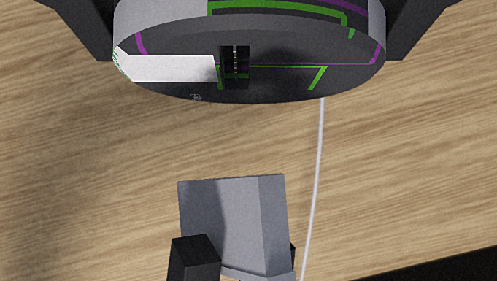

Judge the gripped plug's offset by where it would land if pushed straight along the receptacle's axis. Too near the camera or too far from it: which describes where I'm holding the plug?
Too near the camera.

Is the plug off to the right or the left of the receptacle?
It's off to the left.

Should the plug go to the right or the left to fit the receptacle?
It should go to the right.

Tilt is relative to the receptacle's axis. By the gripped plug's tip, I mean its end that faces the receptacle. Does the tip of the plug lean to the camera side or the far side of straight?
It leans to the camera side, by 3°.

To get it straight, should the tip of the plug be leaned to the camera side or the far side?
Lean it 3° to the far side.

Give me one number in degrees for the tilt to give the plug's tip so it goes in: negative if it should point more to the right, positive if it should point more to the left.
-5°
